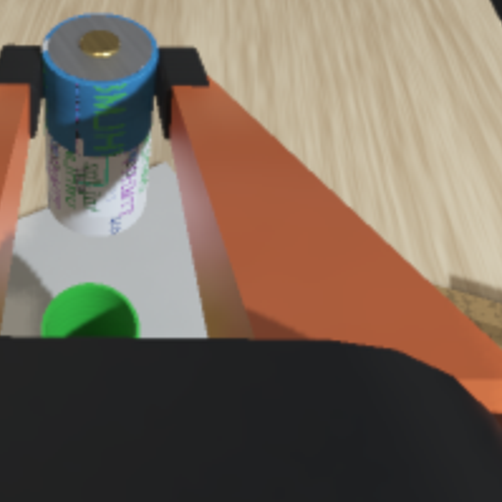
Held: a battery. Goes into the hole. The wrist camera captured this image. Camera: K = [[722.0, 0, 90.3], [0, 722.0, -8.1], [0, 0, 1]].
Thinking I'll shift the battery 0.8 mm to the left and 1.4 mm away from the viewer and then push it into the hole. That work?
Not yet. That move goes the wrong way. Shift the battery 0.8 mm to the left and 1.4 mm toward the viewer. Then guide it straight in.
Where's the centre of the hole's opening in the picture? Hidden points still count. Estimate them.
(90, 327)
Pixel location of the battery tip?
(96, 195)
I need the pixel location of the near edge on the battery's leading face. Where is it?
(95, 237)
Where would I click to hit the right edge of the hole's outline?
(136, 328)
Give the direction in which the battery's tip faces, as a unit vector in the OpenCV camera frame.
[-0.01, 0.83, 0.56]
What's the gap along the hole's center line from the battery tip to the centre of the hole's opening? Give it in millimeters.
58.7 mm
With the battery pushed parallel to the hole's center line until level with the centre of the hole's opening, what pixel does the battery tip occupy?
(93, 322)
